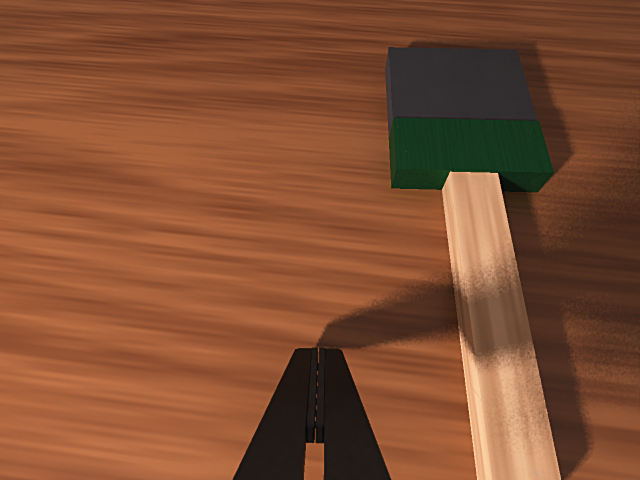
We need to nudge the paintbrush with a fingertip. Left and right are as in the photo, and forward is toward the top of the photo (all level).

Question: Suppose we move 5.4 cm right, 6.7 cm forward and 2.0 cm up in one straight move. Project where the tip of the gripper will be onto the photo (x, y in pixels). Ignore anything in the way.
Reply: [471, 147]

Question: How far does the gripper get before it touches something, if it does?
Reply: All the way
